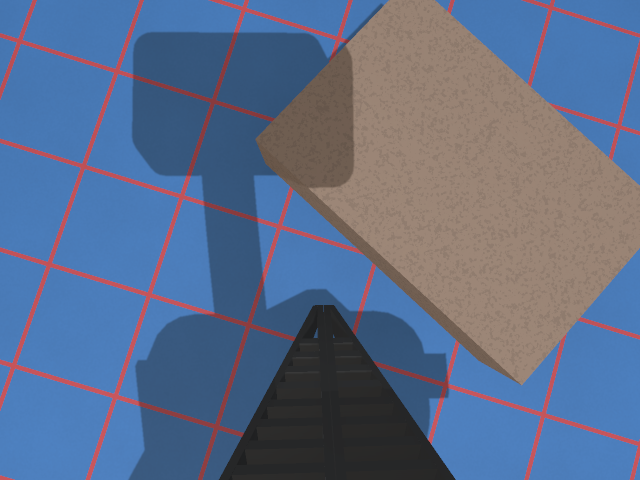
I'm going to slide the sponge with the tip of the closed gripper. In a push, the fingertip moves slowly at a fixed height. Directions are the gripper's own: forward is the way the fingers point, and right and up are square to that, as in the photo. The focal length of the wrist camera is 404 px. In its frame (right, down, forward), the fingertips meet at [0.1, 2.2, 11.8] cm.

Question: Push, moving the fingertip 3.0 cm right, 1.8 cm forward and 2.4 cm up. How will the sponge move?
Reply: It slides along with almost no turn.

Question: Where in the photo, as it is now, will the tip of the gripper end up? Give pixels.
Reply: [420, 211]

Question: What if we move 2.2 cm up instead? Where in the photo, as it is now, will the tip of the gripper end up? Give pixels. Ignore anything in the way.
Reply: [324, 252]

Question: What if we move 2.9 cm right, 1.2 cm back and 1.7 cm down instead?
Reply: [422, 383]

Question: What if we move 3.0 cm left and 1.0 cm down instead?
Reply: [222, 340]
